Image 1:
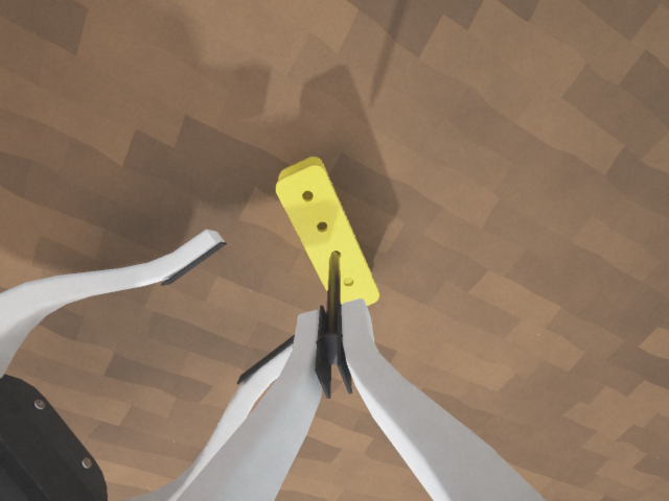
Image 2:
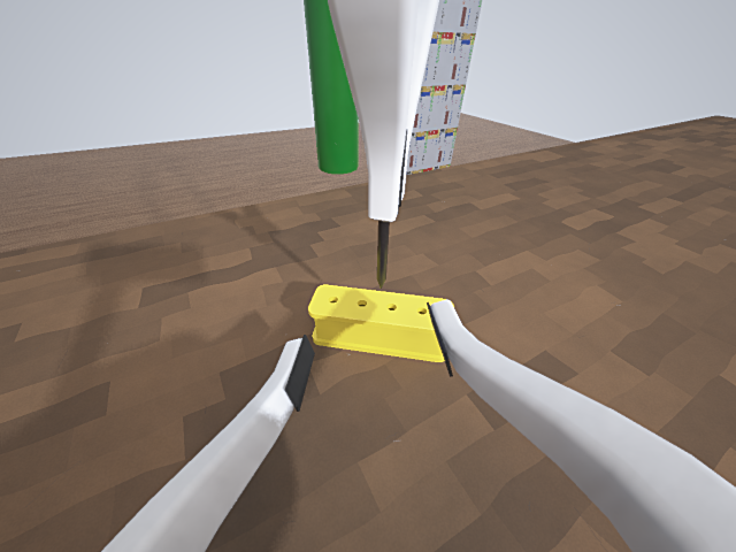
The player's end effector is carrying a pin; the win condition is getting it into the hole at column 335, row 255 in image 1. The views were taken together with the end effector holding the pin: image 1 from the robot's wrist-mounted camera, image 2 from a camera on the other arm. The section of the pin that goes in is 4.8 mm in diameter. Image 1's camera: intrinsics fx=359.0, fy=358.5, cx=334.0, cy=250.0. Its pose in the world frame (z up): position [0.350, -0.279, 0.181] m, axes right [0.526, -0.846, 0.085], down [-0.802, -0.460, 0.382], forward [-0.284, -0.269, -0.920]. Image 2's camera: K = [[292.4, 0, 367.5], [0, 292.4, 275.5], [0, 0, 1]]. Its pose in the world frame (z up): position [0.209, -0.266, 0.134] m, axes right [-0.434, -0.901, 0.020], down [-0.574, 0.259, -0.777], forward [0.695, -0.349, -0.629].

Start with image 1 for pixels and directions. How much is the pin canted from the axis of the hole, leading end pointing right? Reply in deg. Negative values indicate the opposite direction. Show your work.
Leading end at [334, 252]
50 mm back along its center line: [333, 320]
If it were straight, that would be at [348, 315]
The difference has a component of 15.8 px left
At about 3.23 px/mm, that's 15.8 / 3.23 = 4.9 mm
Its back end leans asin(4.9 / 50) = 6° that way, so its leading end points right
=> 6
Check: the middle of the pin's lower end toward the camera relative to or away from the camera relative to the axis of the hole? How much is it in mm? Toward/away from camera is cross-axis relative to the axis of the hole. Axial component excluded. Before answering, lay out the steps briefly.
Image 1: leading end at [334, 252], hole at [335, 255]
Image 2: leading end at [381, 288], hole at [391, 307]
Let g be the gap along the axis, d the offset away from image 1's camera, and s the offset to the right in image 1
s ≈ -0.2 mm
In image 1 it looks -1.4 mm out along the axis: 0.4 g + 0.91 d = -1.4
In image 2 it looks 8.8 mm out along the axis: 0.71 g - 0.16 d + 0.69 s = 8.8
Solving: g = 11.1 mm, d = -6.4 mm
=> 6.4 mm toward
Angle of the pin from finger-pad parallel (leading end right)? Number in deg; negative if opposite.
0
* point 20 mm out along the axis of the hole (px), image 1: [340, 274]
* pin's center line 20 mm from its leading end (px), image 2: [382, 258]
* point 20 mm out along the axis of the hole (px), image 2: [394, 277]
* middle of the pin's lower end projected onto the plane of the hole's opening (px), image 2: [380, 304]
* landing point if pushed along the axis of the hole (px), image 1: [332, 243]
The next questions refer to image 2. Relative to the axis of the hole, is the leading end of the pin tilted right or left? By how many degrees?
1° right
